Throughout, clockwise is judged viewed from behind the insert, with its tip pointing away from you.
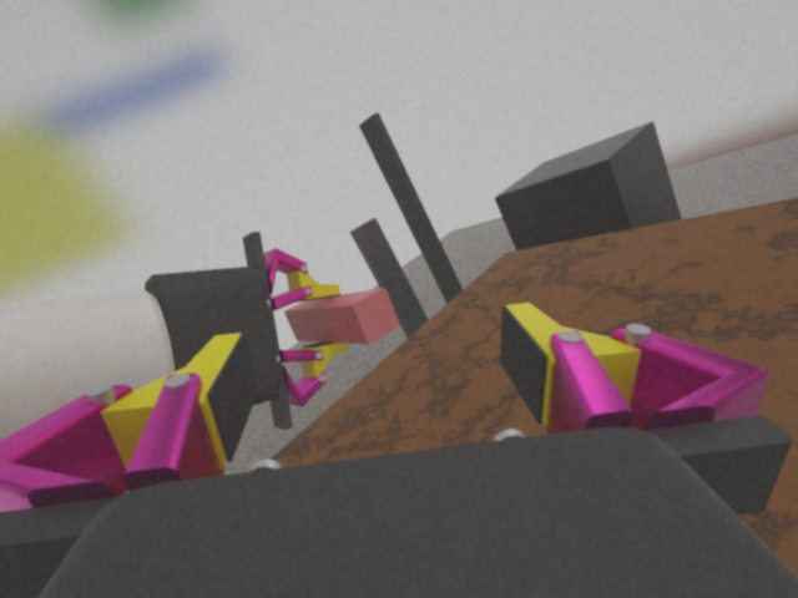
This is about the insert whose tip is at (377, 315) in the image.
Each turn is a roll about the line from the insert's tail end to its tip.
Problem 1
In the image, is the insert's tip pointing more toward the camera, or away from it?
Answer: toward
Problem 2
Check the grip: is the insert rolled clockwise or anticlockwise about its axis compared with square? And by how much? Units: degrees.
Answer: clockwise, 16°
